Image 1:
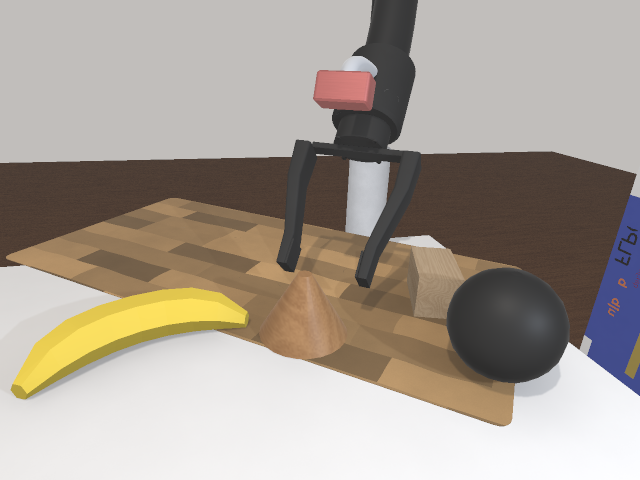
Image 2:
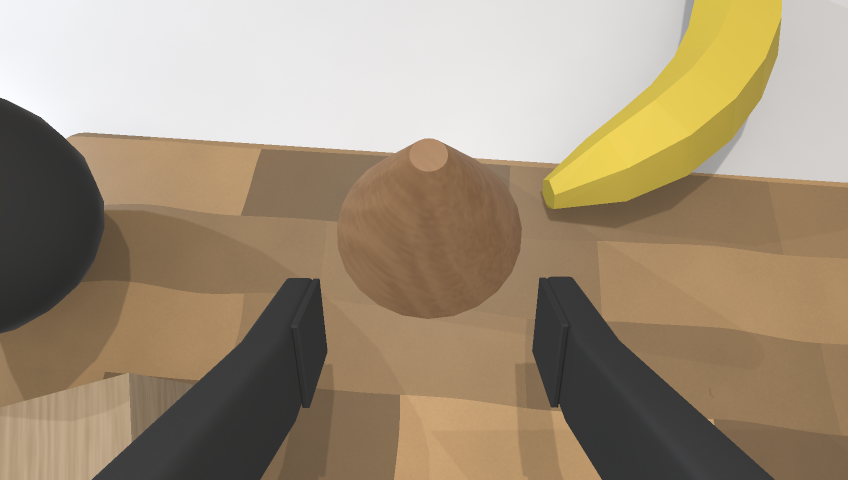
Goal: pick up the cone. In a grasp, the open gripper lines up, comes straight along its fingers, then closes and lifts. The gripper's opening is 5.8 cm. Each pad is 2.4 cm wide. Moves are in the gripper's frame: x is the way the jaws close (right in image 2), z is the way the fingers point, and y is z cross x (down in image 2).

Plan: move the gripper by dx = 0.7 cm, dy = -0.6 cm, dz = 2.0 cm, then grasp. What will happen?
A finger catches its edge, and pushes it aside.

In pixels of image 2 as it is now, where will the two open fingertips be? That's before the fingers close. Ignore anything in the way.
[356, 263] and [545, 262]

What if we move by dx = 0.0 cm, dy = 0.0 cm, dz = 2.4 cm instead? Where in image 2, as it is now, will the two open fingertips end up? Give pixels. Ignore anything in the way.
[339, 276] and [519, 275]

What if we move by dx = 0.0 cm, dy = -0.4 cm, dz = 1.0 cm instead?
[330, 283] and [528, 282]

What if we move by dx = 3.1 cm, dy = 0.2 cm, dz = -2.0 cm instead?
[439, 369] and [685, 368]

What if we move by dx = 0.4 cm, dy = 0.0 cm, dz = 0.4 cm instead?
[342, 308] and [547, 307]

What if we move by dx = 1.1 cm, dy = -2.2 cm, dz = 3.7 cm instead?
[374, 197] and [551, 196]

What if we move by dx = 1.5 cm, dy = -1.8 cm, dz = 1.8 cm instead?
[379, 231] and [577, 230]
